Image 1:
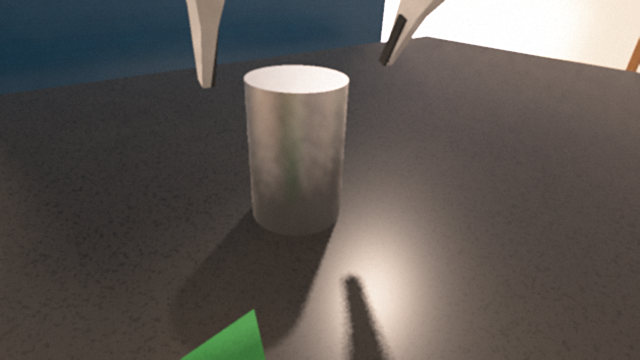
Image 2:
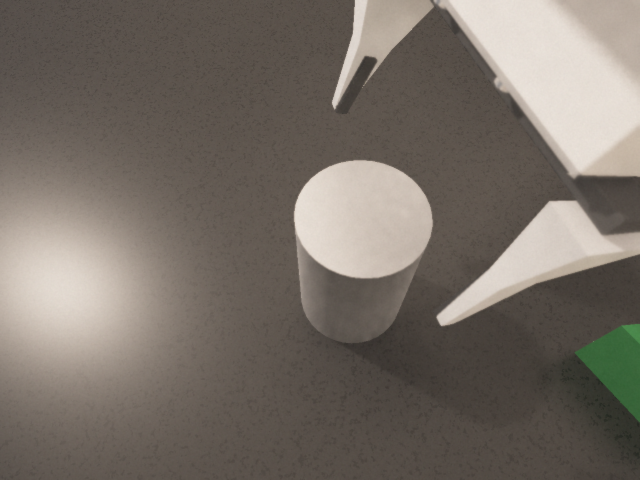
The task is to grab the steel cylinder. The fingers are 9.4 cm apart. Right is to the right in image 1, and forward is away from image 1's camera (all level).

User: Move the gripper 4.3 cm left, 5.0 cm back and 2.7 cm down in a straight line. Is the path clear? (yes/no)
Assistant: no
